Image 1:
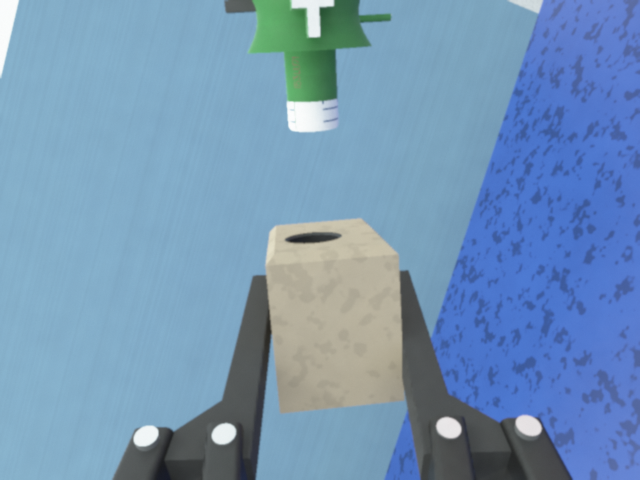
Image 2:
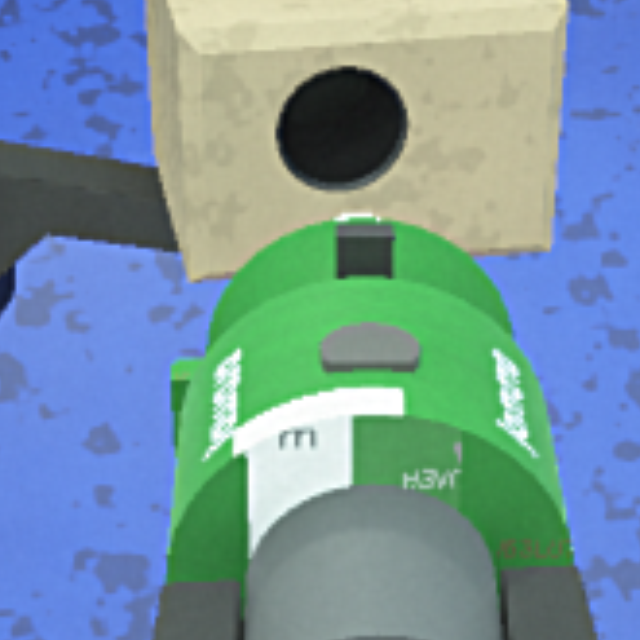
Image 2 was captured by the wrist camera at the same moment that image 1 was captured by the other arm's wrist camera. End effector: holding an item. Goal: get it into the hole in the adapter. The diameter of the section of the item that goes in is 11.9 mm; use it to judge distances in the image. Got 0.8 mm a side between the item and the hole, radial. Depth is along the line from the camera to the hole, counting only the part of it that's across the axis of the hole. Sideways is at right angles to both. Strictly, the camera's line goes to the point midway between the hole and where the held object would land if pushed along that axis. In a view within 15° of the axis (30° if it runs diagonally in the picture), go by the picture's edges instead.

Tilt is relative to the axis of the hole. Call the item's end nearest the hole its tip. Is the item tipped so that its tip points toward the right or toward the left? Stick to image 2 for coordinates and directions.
Its tip points toward the right.
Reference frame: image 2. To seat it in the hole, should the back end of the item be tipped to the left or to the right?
right
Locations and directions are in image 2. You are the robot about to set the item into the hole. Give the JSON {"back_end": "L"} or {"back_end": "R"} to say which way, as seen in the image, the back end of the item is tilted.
{"back_end": "L"}
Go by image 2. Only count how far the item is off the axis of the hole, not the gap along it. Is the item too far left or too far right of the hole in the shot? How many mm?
Left, 4.4 mm
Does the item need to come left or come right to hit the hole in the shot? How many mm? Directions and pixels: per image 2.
Right, 4.4 mm
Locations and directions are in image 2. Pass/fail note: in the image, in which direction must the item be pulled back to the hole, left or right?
Right
